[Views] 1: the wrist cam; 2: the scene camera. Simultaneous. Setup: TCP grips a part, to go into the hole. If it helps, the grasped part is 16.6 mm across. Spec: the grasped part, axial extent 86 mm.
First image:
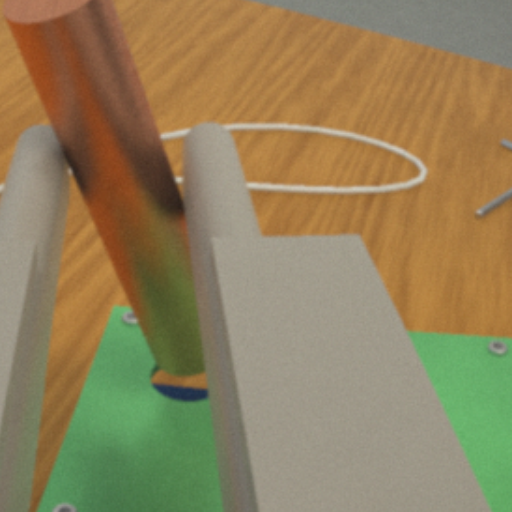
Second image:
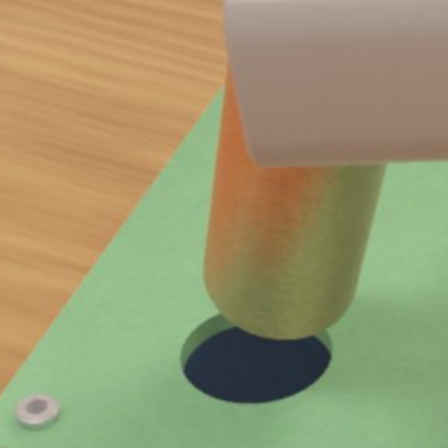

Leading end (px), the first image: [191, 344]
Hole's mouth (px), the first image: [188, 376]
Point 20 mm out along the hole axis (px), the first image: [190, 301]
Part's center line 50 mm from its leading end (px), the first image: [121, 166]
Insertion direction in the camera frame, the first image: [0.01, 0.90, 0.44]
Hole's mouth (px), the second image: [256, 352]
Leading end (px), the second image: [280, 273]
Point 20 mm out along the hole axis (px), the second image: [241, 207]
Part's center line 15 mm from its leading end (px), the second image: [295, 190]
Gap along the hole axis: 11.3 mm
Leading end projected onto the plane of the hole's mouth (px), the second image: [287, 353]
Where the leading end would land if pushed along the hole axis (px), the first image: [190, 386]

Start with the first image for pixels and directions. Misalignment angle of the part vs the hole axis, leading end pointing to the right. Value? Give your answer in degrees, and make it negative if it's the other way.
15

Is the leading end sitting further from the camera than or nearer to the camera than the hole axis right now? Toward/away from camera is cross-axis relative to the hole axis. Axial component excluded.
Nearer

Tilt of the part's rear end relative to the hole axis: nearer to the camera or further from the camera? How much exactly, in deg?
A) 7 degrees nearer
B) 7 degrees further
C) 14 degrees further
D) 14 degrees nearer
D

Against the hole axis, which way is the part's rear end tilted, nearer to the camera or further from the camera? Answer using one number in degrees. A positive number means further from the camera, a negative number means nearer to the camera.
-14
